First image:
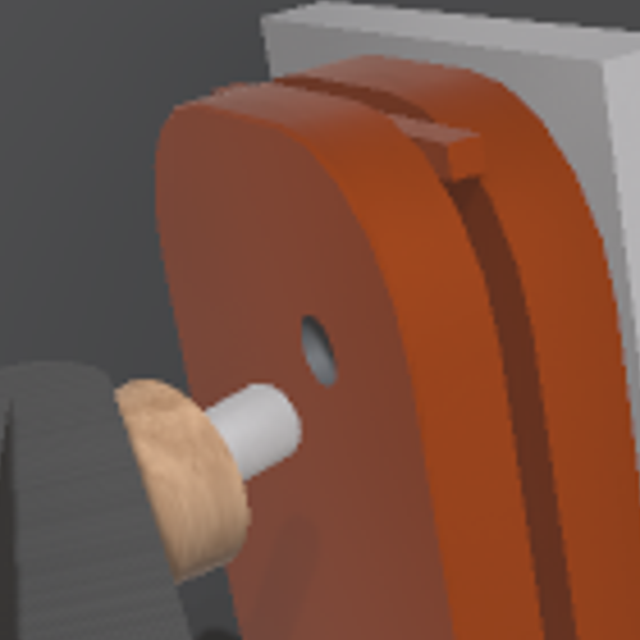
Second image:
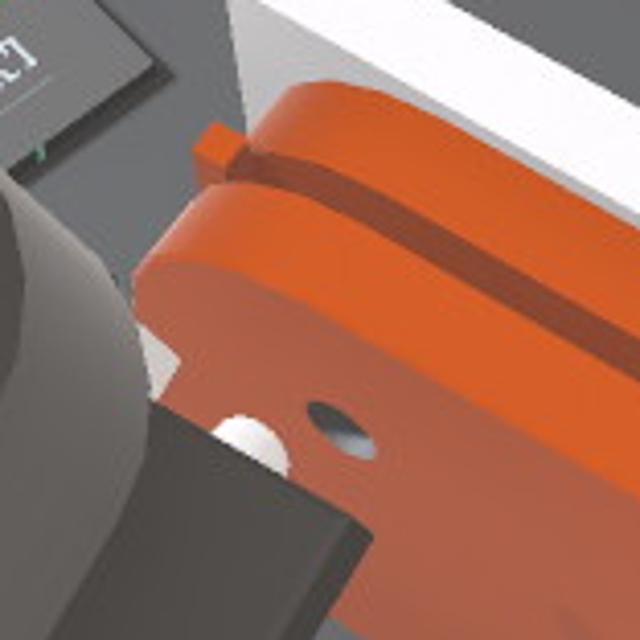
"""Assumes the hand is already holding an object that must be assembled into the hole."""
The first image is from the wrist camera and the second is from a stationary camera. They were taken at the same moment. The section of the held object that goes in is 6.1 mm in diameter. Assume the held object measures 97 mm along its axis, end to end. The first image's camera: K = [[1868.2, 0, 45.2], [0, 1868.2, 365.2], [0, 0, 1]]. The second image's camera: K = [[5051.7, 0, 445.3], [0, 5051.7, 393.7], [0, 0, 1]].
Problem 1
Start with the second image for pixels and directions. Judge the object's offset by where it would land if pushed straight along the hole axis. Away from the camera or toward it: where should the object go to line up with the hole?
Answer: Away from it

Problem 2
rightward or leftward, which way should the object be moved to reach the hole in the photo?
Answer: rightward

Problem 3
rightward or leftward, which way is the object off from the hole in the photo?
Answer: leftward

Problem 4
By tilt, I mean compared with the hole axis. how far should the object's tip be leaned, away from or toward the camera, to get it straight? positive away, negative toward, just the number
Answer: -20°

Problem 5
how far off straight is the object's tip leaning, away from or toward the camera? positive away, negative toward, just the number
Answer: +20°
